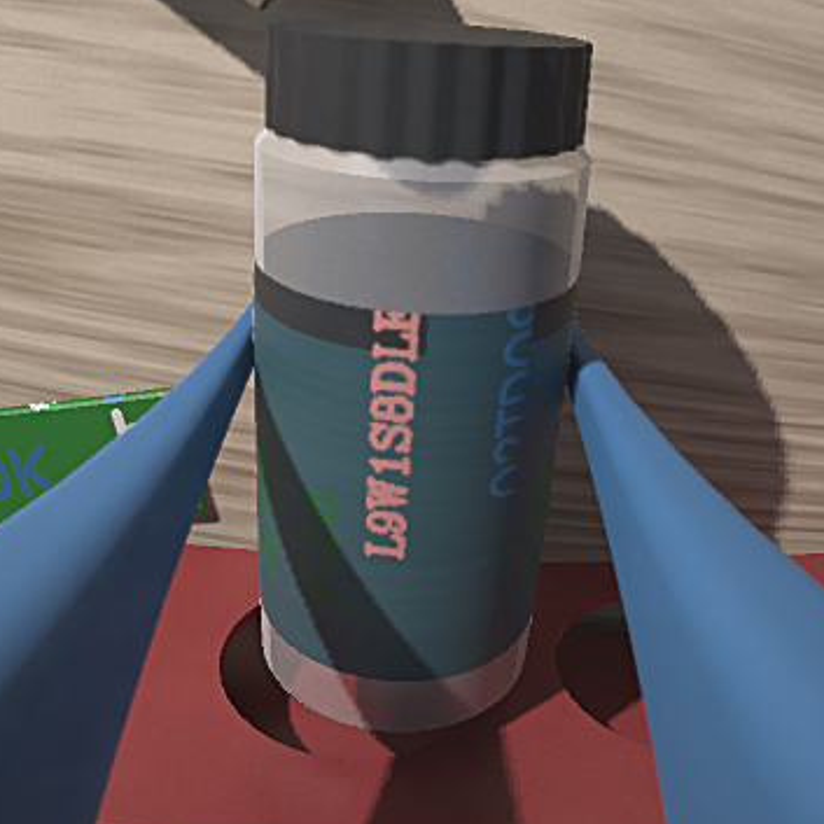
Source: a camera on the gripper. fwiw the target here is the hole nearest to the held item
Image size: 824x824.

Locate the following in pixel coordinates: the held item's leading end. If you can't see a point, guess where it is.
[393, 646]
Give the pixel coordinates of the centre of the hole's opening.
[352, 661]
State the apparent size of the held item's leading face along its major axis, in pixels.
235 px
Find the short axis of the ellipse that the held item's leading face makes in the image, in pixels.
152 px
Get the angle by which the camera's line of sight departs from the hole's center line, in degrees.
47°
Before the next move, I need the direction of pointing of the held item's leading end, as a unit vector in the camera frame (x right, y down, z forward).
[-0.05, 0.96, 0.28]
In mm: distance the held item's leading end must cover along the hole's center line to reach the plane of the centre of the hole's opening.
5 mm
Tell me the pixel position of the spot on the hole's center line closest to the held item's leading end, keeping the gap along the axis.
[353, 640]
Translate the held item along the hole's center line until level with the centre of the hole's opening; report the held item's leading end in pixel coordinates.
[392, 668]
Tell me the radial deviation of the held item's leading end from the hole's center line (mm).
7 mm
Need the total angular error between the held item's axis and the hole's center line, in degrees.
0°
